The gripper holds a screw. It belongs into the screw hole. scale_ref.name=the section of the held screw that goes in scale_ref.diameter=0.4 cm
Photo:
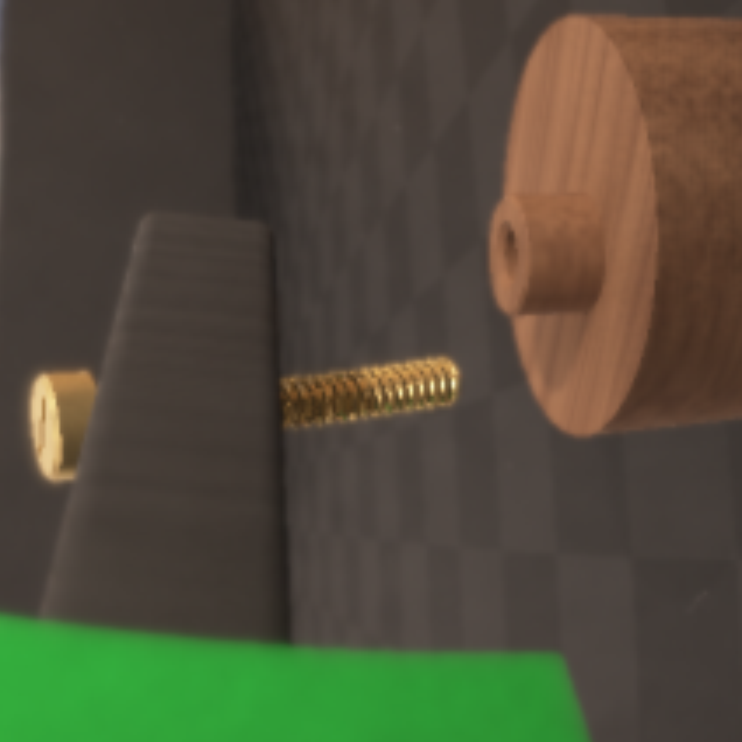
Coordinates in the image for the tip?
(448,380)
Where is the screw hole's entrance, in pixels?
(506,255)
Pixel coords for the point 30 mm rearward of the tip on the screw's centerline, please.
(83,424)
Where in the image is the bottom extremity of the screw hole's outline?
(507,283)
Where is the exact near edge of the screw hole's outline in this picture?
(515,253)
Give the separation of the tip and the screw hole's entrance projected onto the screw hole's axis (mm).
10.4 mm
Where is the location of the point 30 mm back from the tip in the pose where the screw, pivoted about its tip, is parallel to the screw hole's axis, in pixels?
(71,386)
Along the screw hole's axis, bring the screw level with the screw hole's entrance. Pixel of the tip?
(569,373)
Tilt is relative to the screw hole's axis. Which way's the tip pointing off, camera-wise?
Away from the camera.
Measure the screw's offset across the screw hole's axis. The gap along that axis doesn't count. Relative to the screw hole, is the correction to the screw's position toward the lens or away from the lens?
Away from the lens
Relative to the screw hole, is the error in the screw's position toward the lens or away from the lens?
Toward the lens
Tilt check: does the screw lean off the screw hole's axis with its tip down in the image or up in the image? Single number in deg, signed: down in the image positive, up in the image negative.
-4.2
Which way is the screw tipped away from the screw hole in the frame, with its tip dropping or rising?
rising
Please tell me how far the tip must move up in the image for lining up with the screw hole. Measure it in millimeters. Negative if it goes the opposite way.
10.9
